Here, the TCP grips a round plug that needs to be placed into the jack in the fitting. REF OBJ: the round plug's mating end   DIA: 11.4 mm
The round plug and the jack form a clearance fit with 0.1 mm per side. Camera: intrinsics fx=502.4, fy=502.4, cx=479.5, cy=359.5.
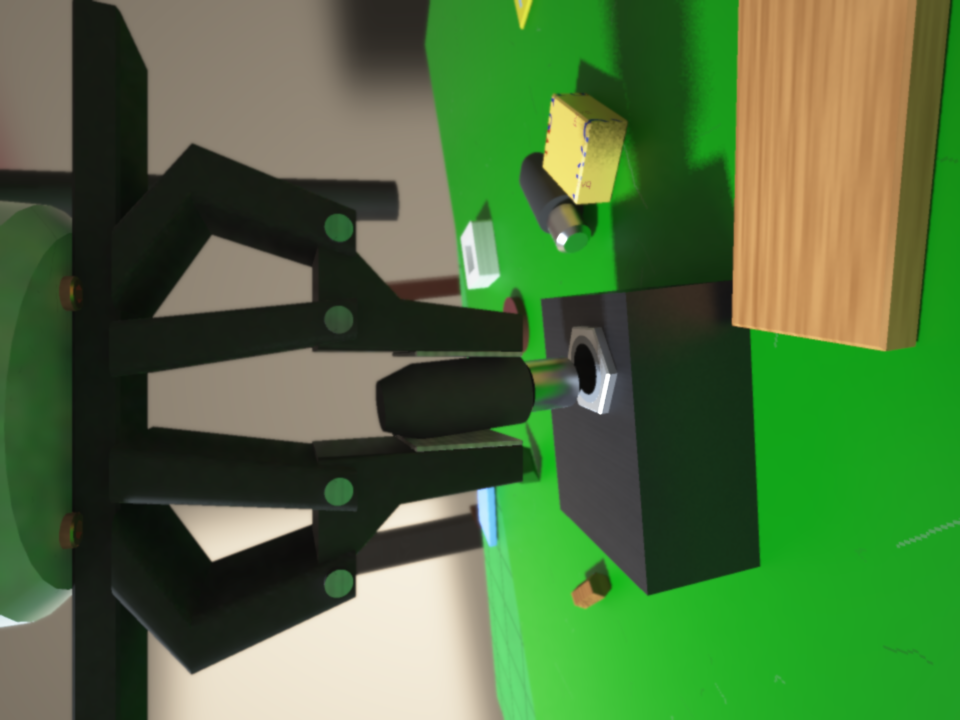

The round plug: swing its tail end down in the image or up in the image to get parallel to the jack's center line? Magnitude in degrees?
1° down
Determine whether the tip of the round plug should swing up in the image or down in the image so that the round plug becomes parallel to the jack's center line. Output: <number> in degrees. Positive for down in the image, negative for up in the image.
-1
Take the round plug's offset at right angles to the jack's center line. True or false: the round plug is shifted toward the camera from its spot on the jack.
False
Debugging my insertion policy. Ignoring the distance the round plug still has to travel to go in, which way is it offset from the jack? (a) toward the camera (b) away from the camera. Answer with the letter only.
b
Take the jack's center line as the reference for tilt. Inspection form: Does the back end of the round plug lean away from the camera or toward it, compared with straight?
The back end leans 8° toward the camera.
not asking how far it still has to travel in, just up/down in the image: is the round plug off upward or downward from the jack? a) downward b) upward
a
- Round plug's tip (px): (571, 380)
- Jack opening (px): (584, 369)
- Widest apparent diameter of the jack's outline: 52 px
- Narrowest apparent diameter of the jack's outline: 22 px
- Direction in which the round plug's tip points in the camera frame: [0.93, -0.10, 0.36]
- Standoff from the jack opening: 2 mm
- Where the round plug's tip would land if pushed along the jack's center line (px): (580, 379)
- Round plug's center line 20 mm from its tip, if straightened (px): (487, 393)
